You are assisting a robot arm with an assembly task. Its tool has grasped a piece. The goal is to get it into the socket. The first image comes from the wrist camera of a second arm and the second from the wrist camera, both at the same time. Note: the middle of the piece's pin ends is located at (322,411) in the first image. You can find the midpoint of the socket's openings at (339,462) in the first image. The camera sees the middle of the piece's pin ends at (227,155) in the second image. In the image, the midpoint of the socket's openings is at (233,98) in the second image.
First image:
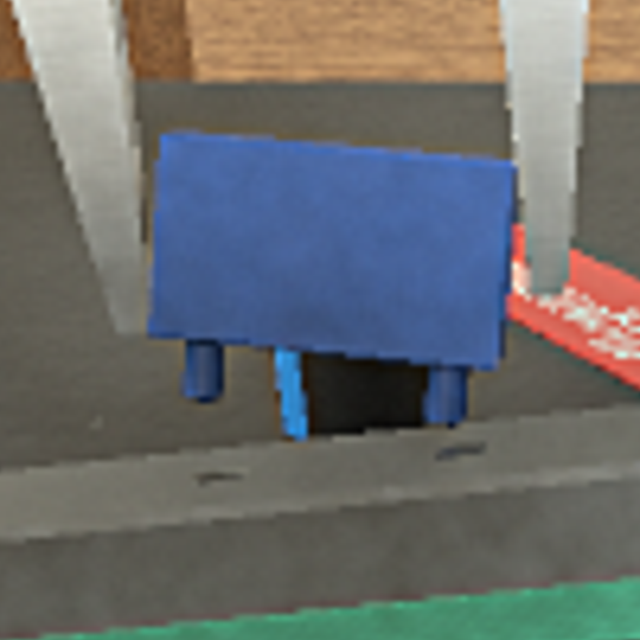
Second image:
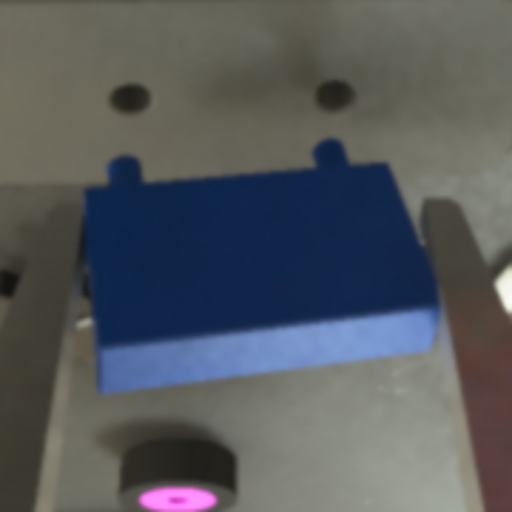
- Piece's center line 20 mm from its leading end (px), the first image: (334,249)
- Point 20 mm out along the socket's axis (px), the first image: (320,304)
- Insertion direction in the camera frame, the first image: [0.11, 0.98, 0.17]
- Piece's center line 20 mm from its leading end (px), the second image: (255,267)
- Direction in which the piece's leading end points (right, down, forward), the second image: [-0.20, -0.61, 0.76]
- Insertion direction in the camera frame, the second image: [-0.02, -0.63, 0.78]
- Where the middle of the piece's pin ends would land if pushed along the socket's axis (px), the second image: (228,118)
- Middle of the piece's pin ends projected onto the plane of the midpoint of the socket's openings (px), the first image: (329,470)
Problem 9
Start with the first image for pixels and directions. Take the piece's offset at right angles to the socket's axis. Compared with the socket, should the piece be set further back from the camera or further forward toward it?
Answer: Further back
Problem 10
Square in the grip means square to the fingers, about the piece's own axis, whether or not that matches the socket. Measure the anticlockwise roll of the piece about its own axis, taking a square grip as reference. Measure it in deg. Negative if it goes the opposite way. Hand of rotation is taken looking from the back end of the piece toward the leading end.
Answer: -6
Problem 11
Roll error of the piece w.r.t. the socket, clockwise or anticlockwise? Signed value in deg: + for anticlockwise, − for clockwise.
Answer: -6
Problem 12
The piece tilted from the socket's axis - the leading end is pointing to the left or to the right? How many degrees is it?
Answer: 11° left
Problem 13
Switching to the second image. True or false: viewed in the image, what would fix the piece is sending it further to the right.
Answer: True
